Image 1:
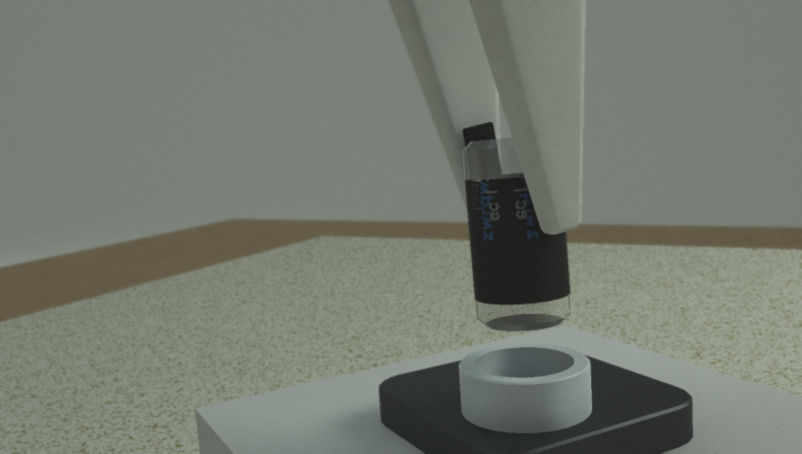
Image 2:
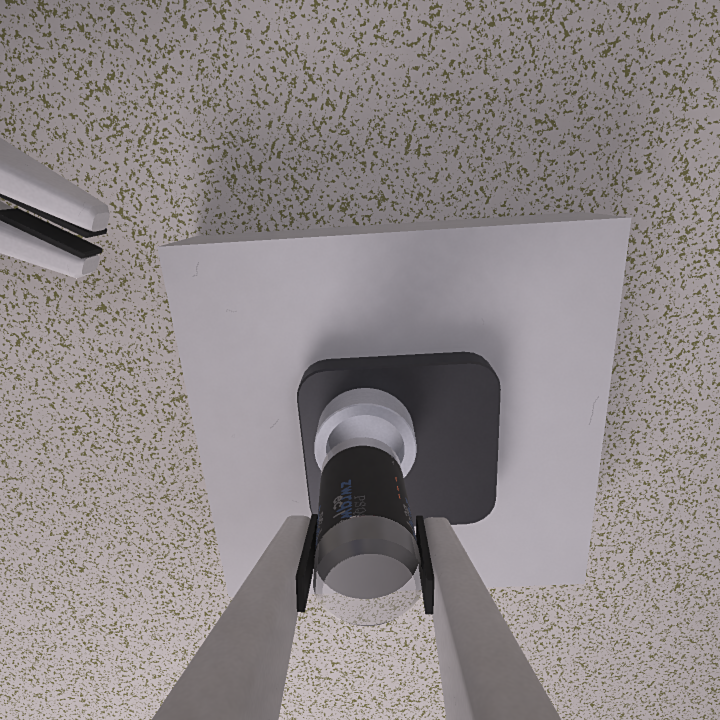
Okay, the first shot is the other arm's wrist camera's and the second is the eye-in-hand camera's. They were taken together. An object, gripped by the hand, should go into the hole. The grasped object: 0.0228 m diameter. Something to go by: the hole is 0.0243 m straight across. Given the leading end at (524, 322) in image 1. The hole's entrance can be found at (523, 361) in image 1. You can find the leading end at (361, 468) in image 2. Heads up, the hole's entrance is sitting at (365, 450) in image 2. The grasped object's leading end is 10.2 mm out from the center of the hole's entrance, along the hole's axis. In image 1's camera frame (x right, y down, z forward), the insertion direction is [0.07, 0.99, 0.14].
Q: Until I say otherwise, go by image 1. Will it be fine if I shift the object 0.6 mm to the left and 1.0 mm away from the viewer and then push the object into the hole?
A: No. Tilt the object's tail end 2° toward the viewer, pivoting on its leading end. Then make that move, and slide it straight in.
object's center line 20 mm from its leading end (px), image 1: (517, 240)
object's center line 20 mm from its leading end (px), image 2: (364, 513)
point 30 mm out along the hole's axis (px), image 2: (364, 512)
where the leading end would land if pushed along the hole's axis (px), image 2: (361, 450)
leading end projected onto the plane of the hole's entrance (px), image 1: (526, 362)
